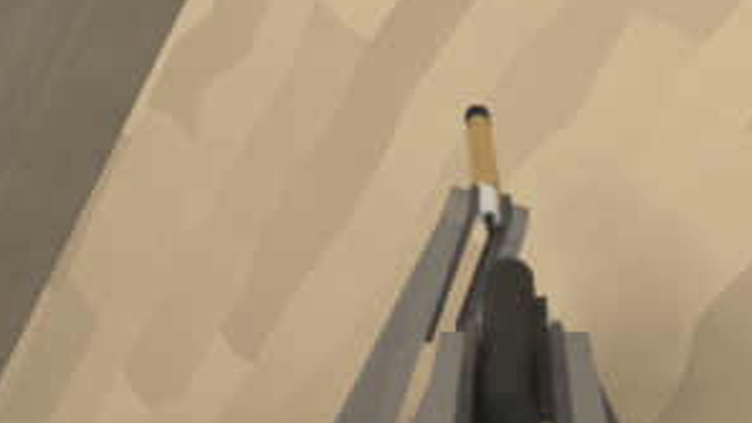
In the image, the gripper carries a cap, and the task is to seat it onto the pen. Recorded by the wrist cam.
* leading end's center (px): (509, 280)
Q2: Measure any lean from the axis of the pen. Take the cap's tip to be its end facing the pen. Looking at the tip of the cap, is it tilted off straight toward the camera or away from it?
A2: Away
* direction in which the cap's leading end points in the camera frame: [0.02, -0.39, 0.92]
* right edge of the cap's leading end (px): (534, 277)
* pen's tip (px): (491, 232)
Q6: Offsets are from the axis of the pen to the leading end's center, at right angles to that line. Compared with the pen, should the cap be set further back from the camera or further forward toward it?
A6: Further forward
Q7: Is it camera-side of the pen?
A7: No.
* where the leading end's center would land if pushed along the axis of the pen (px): (504, 247)
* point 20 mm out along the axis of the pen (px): (495, 269)
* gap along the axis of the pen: 17.4 mm
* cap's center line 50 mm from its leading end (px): (507, 400)
